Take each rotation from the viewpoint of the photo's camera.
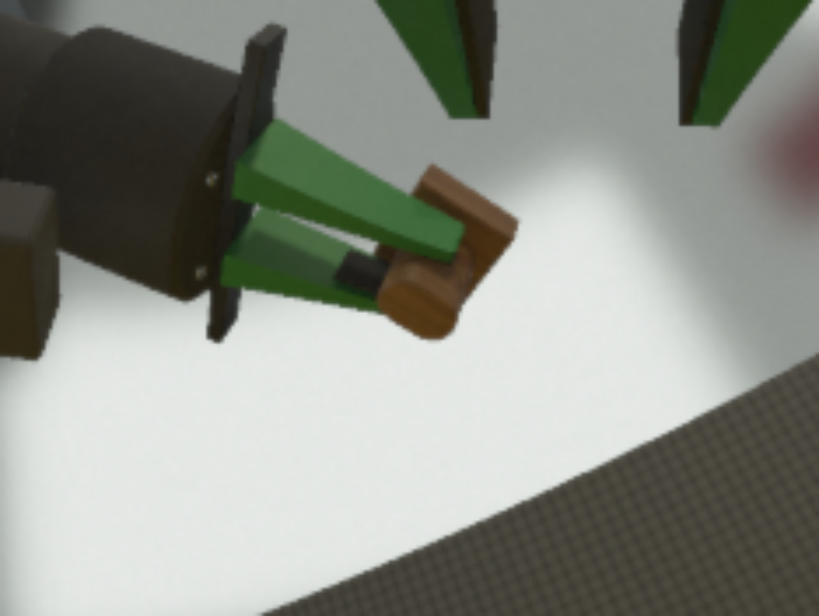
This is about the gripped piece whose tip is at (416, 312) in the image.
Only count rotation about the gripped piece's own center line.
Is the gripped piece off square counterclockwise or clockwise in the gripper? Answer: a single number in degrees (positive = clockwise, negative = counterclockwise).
15
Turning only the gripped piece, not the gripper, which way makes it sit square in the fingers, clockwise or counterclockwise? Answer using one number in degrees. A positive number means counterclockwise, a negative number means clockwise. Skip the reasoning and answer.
15
